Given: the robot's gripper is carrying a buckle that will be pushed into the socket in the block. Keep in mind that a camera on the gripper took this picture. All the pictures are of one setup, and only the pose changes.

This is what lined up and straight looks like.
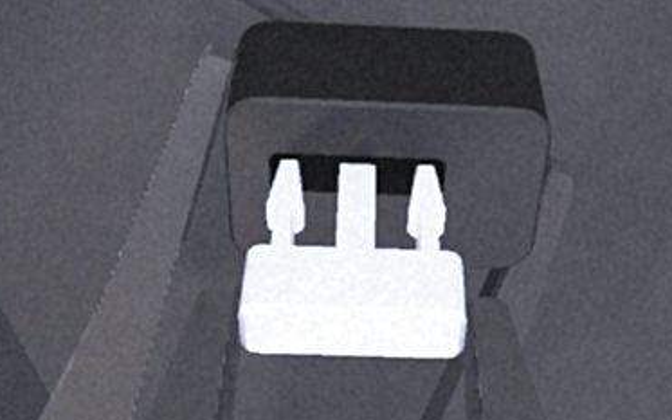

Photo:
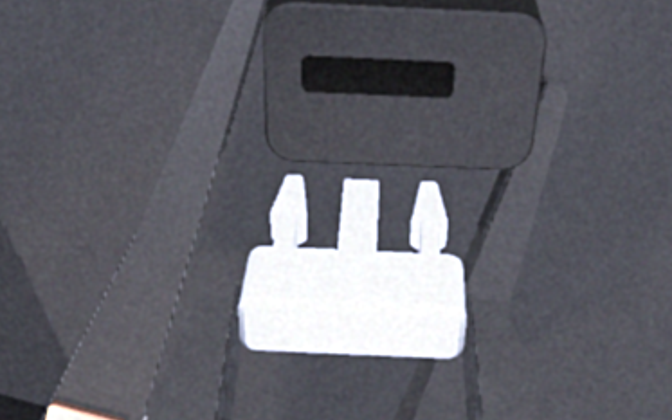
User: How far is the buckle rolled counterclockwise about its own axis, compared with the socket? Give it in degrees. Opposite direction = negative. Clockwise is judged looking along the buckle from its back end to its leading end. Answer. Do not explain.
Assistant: 0

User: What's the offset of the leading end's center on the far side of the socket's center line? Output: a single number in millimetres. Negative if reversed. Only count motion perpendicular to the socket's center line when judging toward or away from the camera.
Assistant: 4.7
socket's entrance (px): (378, 77)
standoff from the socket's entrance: 37.9 mm

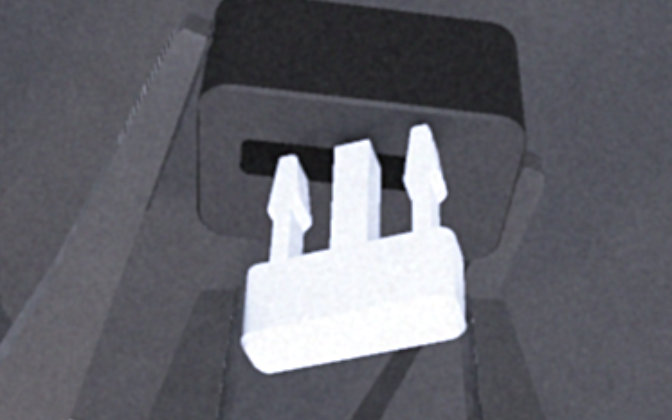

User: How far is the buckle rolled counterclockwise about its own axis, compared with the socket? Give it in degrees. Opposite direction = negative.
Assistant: 24

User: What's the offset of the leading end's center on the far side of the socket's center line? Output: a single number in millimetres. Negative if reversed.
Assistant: -3.3
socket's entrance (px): (329, 165)
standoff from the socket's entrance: 0.9 mm

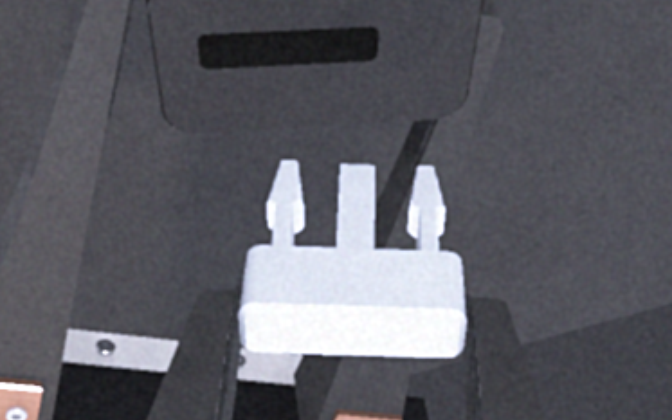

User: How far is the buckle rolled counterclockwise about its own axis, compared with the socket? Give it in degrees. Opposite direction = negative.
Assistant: 0

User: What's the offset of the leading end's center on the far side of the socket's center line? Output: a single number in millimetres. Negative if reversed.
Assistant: 14.6
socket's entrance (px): (289, 48)
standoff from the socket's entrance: 17.8 mm

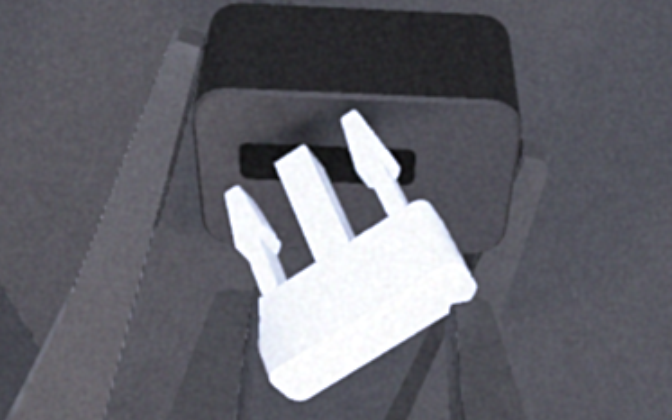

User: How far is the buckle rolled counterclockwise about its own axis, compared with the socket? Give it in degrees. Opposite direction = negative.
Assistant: 30

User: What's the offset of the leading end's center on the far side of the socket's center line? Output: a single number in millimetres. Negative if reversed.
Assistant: -2.7
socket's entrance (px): (327, 164)
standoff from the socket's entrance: 4.1 mm

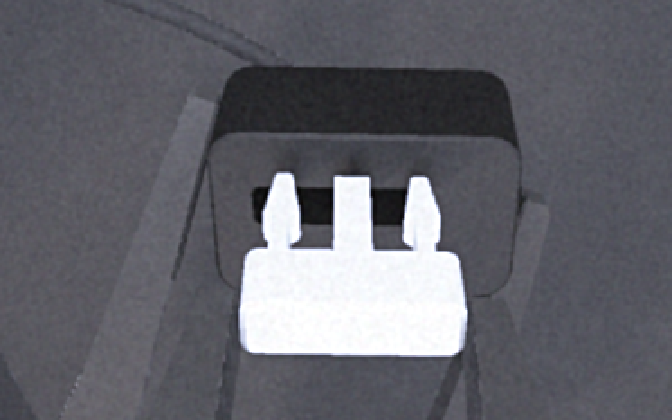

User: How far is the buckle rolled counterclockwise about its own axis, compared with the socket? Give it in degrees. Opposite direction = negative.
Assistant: -2

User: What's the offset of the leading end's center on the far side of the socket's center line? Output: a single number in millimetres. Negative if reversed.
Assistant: -5.5
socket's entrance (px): (337, 206)
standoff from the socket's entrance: 4.1 mm

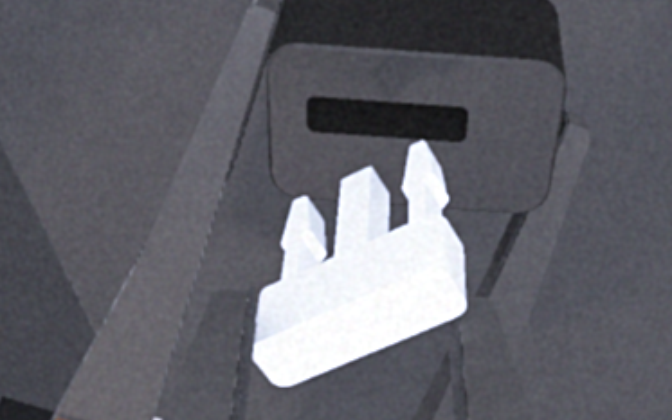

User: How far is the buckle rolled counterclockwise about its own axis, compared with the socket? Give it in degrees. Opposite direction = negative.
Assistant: 32

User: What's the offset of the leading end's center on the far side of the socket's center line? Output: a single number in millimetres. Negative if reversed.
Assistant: -0.5
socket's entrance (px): (387, 119)
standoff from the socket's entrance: 22.6 mm

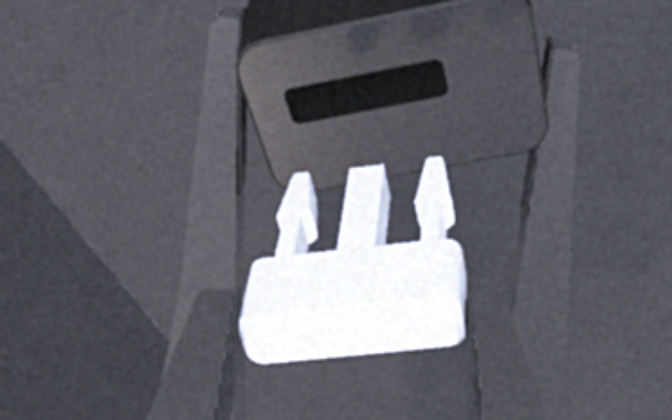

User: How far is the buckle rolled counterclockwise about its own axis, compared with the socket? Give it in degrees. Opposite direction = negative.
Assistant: -2

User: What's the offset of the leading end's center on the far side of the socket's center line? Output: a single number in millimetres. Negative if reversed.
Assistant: 2.6
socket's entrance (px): (366, 92)
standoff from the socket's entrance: 25.1 mm
